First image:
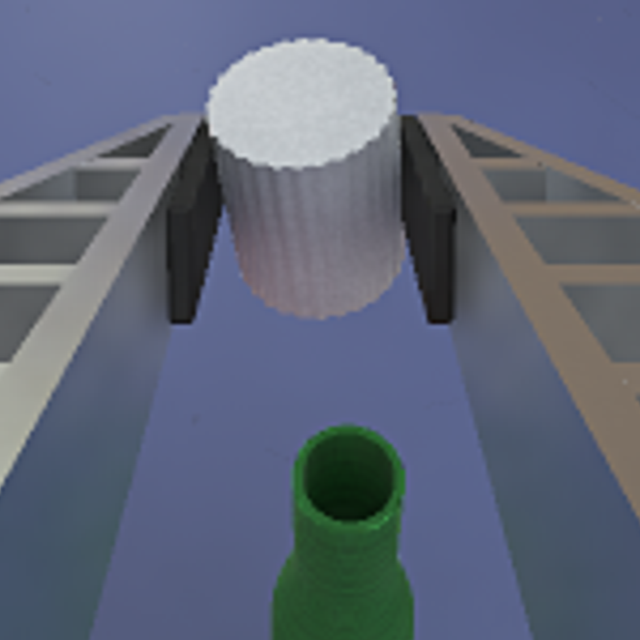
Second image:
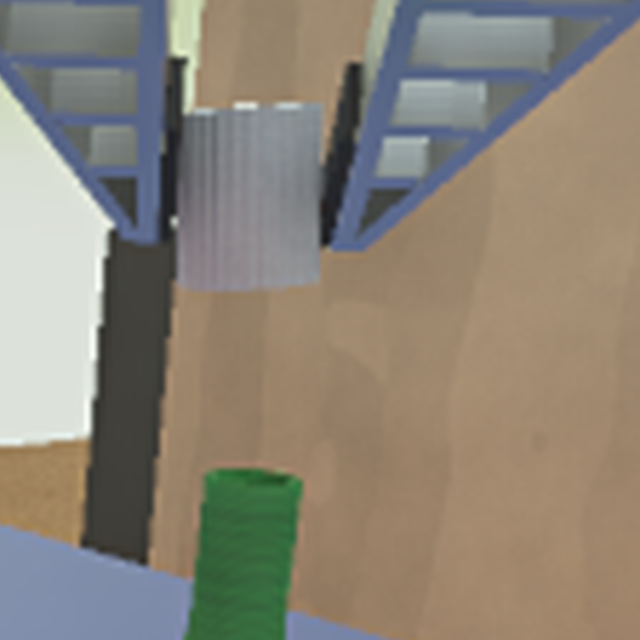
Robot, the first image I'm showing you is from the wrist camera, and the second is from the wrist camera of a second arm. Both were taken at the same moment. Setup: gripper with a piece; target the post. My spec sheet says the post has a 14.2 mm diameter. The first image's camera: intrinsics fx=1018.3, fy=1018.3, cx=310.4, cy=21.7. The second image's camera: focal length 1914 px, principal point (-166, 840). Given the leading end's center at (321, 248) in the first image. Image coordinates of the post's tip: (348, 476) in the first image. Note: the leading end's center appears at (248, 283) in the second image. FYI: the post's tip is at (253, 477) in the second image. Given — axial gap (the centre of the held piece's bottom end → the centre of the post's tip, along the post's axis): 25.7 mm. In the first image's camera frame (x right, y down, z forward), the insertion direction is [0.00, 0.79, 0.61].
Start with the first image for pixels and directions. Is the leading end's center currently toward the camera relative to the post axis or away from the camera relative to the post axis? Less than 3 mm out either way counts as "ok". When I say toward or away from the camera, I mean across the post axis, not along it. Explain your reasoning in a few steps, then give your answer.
The first image: leading end at (321, 248), post at (348, 476)
The second image: leading end at (248, 283), post at (253, 477)
Let g be the gap along the axis, d the offset away from the first image's camera, and s the offset to the right in the first image
s ≈ -4.0 mm
In the first image it looks 25.0 mm out along the axis: 0.47 g + 0.88 d + 0.03 s = 25.0
In the second image it looks 28.0 mm out along the axis: 0.98 g + 0.18 d = 28.0
Solving: g = 25.9 mm, d = 14.7 mm
So: away

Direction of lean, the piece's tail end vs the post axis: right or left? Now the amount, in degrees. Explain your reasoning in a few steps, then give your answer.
Leading end at (321, 248)
20 mm back along its center line: (304, 129)
If it were straight, that would be at (322, 128)
The difference has a component of 17.9 px left
At about 9.14 px/mm, that's 17.9 / 9.14 = 2.0 mm
Its tail end leans asin(2.0 / 20) = 6° that way, so its leading end points right
So: left, 6°

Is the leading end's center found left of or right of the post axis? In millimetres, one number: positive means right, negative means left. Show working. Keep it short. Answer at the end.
Leading end at (321, 248), post at (348, 476)
Gap along the axis ≈ 25.7 mm
Pushed straight on, it lands at (320, 371)
Its miss has a component of 30.8 px left
Scale that way ≈ 7.64 px/mm
Offset = 30.8 / 7.64 = 4.0 mm
So: -4.0
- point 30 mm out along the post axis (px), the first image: (355, 330)
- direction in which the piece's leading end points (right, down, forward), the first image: [0.10, 0.79, 0.61]
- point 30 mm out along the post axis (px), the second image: (278, 262)
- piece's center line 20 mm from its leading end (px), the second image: (250, 139)
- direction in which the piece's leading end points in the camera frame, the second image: [0.06, 0.93, 0.36]
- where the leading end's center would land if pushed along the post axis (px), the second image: (229, 457)
